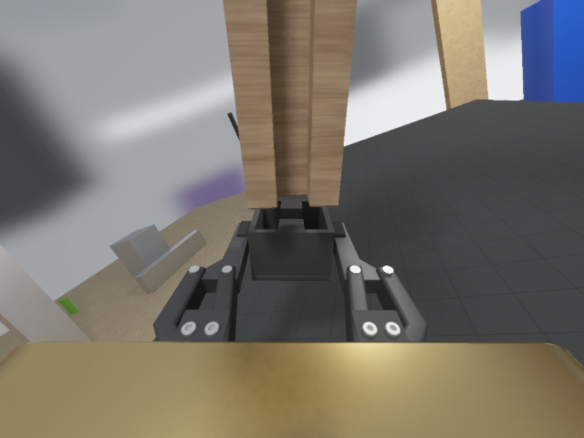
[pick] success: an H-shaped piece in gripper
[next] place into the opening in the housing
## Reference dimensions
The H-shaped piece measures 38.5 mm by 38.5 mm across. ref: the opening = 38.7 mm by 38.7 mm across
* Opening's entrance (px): (291, 213)
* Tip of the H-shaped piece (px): (291, 191)
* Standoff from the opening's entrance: 20 mm
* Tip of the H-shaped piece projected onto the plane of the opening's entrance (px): (291, 226)

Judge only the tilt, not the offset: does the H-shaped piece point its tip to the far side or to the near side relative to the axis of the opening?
Far side

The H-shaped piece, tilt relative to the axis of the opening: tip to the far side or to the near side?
Far side

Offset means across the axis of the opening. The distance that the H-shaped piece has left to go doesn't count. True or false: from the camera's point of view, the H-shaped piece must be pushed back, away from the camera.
True

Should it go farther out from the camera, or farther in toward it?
Farther out from the camera, 16 mm.

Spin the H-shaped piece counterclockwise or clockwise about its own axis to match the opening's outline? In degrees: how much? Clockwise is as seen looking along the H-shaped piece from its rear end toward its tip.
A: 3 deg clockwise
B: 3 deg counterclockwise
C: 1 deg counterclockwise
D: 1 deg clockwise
A
